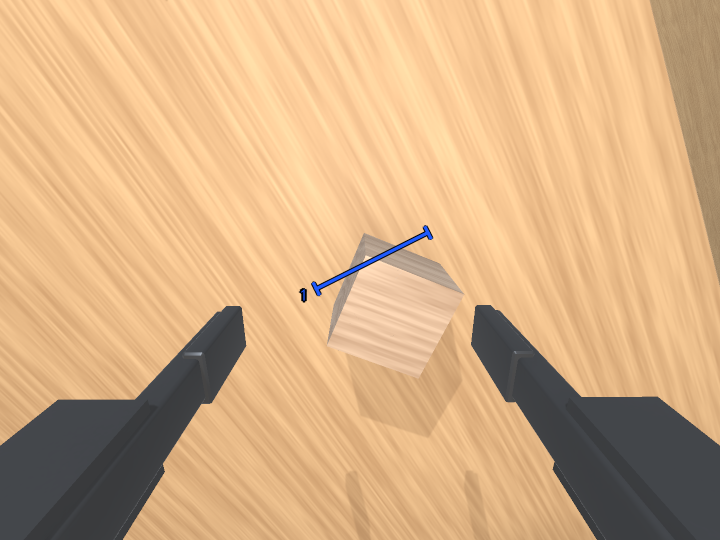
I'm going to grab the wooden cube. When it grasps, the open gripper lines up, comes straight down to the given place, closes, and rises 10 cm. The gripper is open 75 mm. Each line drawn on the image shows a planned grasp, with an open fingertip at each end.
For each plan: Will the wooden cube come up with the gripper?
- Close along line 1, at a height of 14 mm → No.
